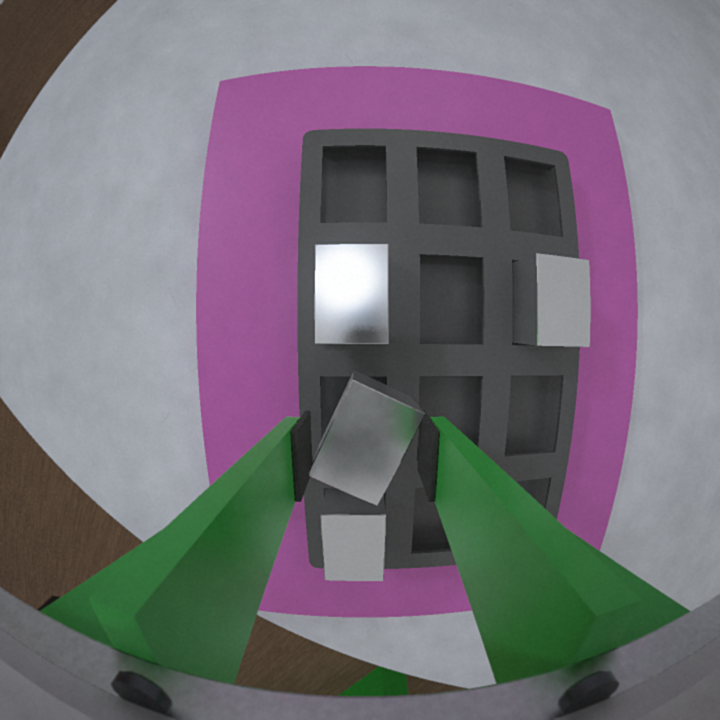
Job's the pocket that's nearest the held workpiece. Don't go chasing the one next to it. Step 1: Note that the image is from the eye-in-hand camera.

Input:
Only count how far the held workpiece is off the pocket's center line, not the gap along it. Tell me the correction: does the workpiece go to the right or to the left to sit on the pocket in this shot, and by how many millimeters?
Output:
To the left, 4.0 millimeters

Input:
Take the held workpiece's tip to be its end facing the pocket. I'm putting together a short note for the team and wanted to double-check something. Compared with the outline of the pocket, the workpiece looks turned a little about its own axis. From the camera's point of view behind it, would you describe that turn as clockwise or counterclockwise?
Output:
Clockwise

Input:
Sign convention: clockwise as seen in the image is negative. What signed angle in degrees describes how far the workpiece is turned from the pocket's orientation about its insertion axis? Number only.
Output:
-25

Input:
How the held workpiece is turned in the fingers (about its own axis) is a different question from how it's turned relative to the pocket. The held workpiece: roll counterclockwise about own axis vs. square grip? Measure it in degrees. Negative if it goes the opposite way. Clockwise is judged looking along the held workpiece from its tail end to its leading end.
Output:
-25

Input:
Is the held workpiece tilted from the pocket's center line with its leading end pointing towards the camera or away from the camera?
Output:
away

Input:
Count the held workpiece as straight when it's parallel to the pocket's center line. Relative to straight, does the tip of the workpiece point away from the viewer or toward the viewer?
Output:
away

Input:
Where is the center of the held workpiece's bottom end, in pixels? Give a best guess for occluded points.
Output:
[364, 420]

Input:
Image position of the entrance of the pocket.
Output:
[353, 420]

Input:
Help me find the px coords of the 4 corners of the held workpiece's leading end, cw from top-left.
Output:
[354, 369], [410, 396], [373, 468], [319, 444]

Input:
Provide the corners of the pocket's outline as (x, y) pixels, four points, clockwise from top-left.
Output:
[320, 376], [387, 376], [386, 461], [322, 461]

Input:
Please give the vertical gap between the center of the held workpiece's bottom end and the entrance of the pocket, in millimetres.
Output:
1.2

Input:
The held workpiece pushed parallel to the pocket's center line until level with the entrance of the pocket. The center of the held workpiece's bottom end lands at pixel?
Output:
[364, 420]
